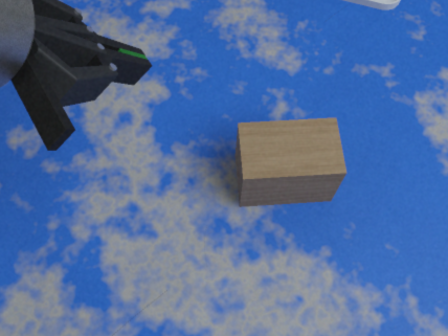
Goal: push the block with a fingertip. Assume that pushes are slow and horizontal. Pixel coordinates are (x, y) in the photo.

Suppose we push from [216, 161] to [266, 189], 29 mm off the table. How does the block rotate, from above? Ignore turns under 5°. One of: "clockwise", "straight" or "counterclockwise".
counterclockwise
